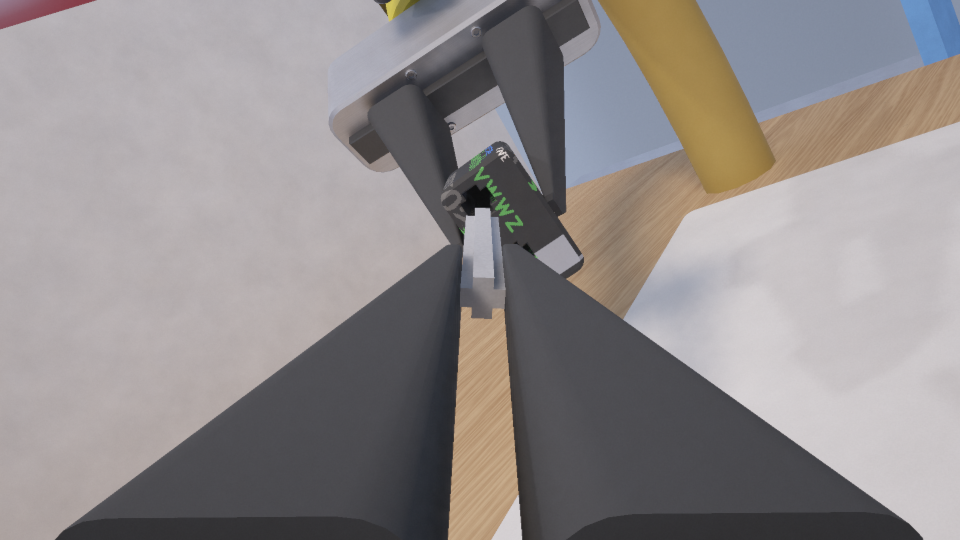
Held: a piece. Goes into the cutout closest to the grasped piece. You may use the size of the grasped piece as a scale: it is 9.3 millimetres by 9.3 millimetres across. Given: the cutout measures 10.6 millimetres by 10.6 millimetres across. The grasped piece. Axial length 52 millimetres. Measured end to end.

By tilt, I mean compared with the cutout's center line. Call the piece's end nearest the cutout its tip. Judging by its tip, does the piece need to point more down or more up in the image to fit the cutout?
down
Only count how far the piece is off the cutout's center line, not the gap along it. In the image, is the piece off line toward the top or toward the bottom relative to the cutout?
Toward the bottom
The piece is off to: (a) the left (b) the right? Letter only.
b
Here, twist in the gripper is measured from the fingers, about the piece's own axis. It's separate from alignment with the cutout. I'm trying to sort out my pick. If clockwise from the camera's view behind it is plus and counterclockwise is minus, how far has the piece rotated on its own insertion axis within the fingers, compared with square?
3°
